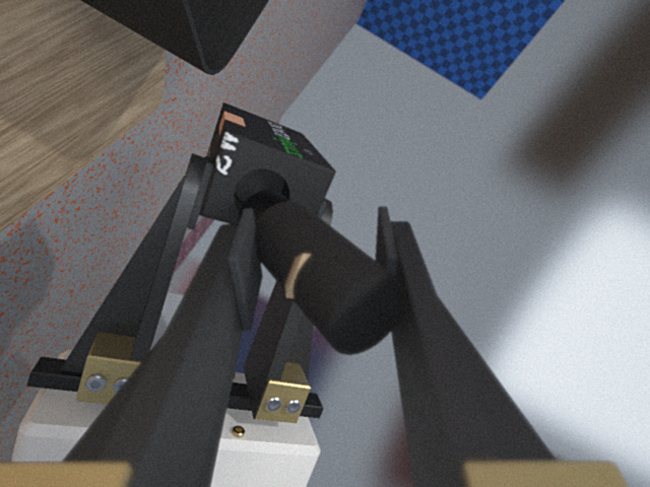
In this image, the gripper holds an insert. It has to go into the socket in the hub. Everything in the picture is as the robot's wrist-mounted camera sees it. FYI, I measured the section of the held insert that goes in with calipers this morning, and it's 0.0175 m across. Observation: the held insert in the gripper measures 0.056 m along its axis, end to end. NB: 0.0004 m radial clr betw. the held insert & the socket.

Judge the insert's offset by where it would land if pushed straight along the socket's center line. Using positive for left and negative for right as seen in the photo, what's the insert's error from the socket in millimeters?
+1.2 mm
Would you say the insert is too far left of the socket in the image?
Yes
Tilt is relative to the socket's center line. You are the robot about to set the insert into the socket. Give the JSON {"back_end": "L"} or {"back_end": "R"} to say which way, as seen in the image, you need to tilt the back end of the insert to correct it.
{"back_end": "L"}
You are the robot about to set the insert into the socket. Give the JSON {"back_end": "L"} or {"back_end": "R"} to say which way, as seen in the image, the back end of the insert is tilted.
{"back_end": "R"}
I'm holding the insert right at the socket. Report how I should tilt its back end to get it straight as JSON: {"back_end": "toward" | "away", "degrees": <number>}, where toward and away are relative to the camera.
{"back_end": "toward", "degrees": 6}
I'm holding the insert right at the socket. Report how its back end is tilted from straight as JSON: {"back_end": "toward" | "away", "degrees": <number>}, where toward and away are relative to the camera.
{"back_end": "away", "degrees": 6}
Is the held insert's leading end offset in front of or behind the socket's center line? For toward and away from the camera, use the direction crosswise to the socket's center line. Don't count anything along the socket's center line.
behind
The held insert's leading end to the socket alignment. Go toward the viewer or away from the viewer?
toward
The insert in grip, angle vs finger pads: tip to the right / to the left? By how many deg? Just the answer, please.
32° left
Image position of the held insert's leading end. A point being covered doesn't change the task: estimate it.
x=263, y=215
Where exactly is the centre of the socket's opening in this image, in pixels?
x=262, y=196
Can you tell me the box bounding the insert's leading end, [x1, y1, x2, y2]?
[238, 190, 287, 238]
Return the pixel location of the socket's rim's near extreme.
x=255, y=169
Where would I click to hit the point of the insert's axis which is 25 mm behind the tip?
x=300, y=250
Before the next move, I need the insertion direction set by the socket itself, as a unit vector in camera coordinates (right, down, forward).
[-0.23, -0.44, 0.87]
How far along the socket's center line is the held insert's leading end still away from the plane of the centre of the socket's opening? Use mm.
5.9 mm
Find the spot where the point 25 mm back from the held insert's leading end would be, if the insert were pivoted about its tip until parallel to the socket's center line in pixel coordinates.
x=273, y=251
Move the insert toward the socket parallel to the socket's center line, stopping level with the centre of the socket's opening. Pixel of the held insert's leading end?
x=261, y=208
